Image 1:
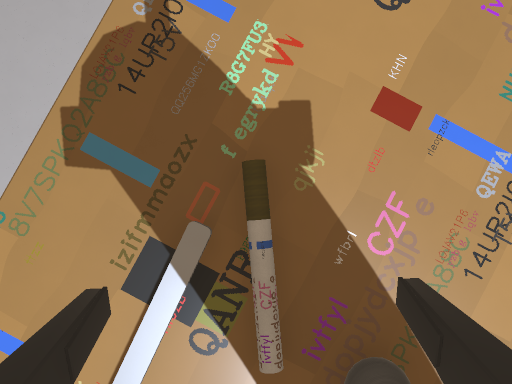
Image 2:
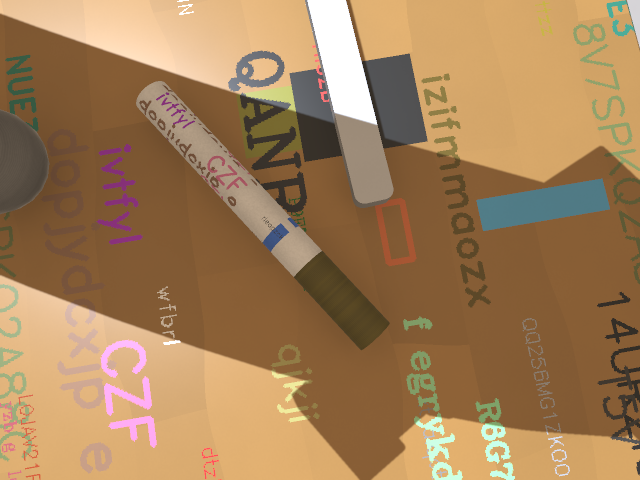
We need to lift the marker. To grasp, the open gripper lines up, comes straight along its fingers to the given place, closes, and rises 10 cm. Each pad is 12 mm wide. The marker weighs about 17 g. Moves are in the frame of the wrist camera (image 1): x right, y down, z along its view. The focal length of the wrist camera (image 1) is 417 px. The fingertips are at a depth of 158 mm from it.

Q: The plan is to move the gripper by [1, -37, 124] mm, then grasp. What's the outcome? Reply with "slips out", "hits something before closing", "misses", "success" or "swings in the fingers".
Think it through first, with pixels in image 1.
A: Open fingertips: [176, 197] and [336, 192]
Their height above the table: 9 mm
Way in: clear.
The fingers overlap it by 9 mm from their tips.
Width at the pads: 16 mm
Once gripped, the pads press on it about 5° from head-on.
Weight: about 17 g
Center of mass: [262, 263]
The pads can hold that.
Answer: success

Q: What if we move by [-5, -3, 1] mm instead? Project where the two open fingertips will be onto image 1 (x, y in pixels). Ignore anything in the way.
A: [97, 291] and [383, 282]

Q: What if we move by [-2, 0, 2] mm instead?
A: [106, 298] and [390, 289]

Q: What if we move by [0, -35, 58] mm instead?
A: [149, 202] and [358, 196]

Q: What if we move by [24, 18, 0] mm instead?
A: [172, 348] and [459, 338]

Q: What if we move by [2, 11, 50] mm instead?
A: [149, 295] and [367, 288]

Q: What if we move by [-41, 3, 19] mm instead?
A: [29, 295] and [285, 287]

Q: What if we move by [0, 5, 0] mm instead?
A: [109, 313] and [396, 304]

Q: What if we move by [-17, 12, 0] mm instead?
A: [65, 331] and [353, 321]
